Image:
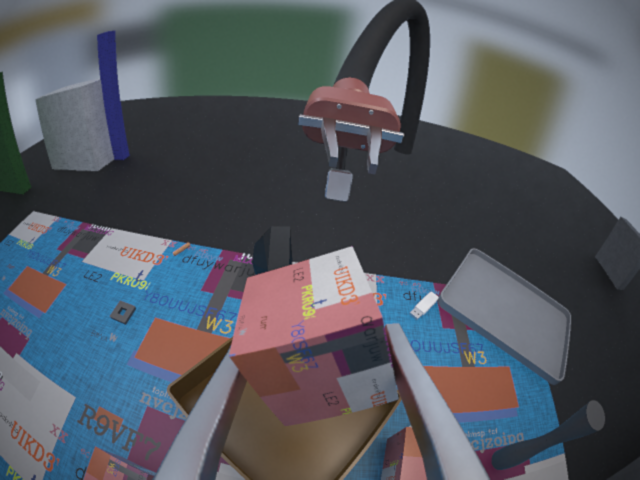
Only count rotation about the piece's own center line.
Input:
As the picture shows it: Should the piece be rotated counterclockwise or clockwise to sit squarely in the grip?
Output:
clockwise
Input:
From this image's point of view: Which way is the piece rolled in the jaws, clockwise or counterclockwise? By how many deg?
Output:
16° counterclockwise
